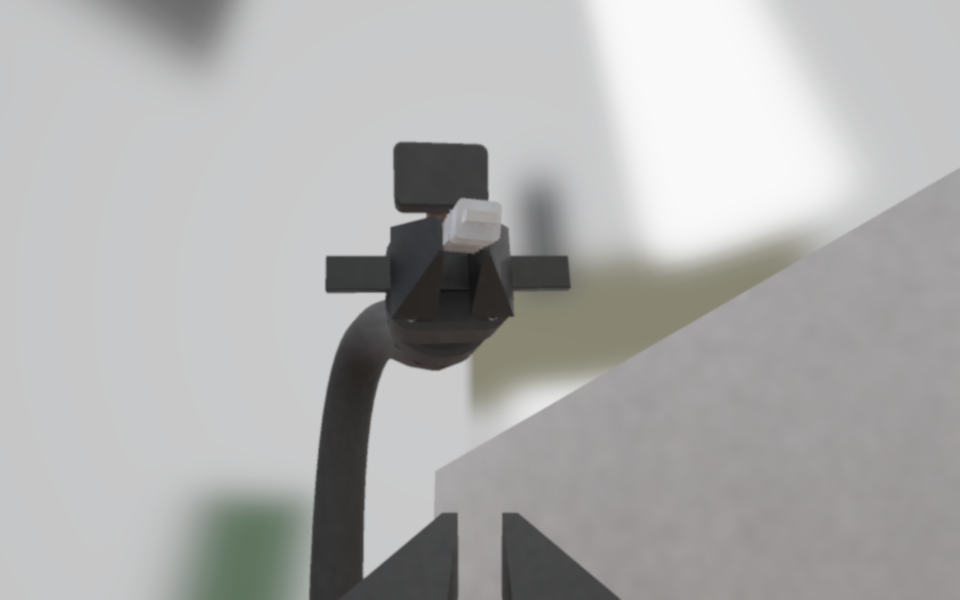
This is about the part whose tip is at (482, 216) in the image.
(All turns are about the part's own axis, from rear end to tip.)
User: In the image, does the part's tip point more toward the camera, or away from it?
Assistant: toward

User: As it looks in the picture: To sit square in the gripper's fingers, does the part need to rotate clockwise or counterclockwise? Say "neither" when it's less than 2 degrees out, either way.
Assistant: counterclockwise

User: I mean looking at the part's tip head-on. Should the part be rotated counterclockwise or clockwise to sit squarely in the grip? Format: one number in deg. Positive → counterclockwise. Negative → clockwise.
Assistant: 5

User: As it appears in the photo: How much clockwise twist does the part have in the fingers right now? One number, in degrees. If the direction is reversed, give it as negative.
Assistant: 5
